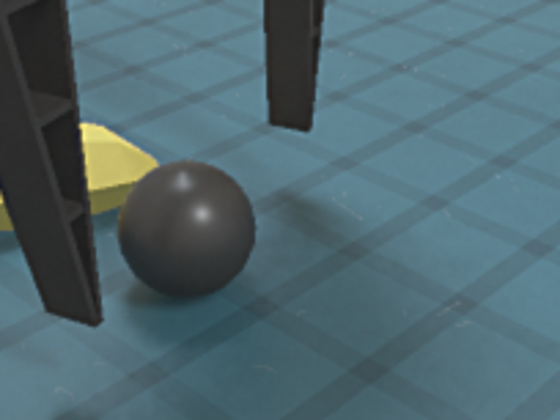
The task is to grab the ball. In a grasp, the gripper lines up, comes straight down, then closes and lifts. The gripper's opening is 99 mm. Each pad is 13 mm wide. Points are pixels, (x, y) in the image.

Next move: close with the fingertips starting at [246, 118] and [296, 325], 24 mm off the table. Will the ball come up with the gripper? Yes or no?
No
